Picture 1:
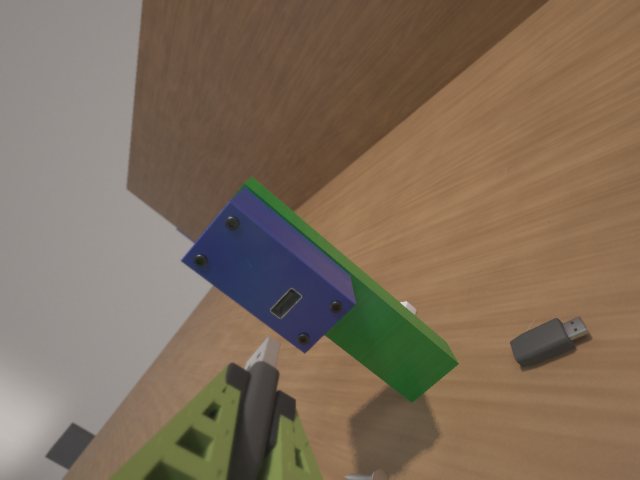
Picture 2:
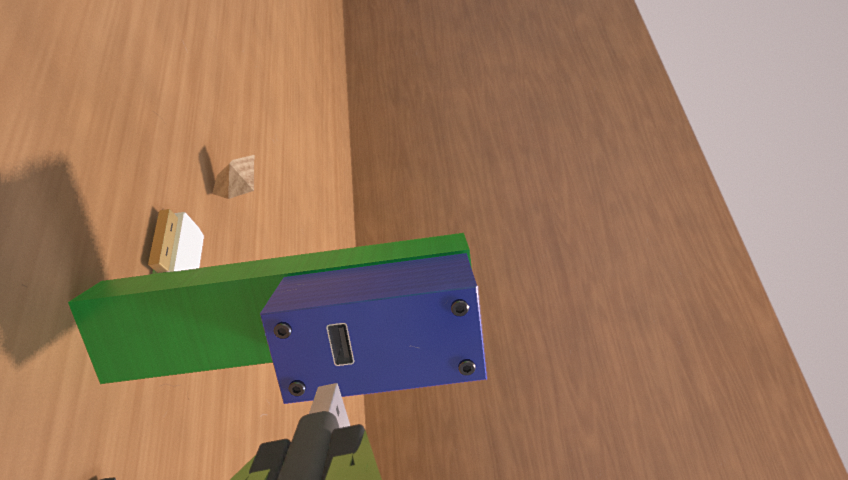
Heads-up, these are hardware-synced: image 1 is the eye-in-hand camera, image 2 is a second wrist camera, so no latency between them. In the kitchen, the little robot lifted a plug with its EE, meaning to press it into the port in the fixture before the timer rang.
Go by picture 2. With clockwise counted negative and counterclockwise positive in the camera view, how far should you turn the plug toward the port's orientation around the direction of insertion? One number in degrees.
-5°
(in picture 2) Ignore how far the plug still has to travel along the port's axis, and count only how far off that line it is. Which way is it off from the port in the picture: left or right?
Right
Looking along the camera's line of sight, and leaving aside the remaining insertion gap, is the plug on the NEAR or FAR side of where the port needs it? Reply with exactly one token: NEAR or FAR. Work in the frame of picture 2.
NEAR
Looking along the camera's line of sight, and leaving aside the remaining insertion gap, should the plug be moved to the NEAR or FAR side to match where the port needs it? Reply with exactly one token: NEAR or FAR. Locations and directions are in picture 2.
FAR
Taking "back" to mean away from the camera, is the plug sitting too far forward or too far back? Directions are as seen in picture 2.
too far forward
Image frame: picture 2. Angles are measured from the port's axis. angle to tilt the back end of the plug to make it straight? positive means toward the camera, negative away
-3°
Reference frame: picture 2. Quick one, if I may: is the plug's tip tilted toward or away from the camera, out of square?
Away
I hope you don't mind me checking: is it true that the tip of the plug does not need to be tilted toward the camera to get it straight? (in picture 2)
No
